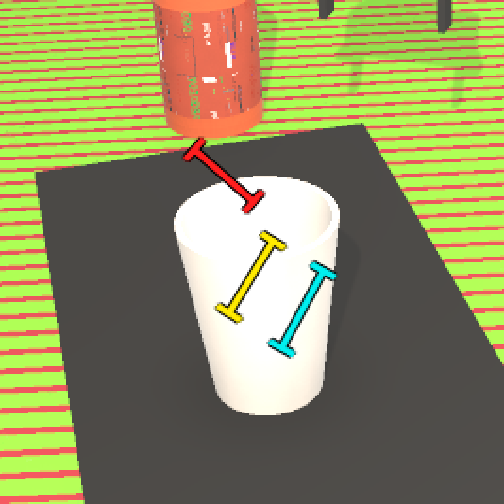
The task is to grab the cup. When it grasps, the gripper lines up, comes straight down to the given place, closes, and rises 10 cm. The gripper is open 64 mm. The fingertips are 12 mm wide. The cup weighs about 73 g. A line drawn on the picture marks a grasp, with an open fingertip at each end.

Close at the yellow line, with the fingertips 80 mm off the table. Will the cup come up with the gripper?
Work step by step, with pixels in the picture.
Open fingertips: (228, 313) and (273, 241)
Way in: clear.
The fingers overlap it by 20 mm from their tips.
Width at the pads: 5 mm
Once gripped, the pads press on it head-on.
Weight: about 73 g
Center of mass: (263, 306), 37 mm horizontally from the middle of where it's gripped
The pads can hold that.
Answer: Yes.
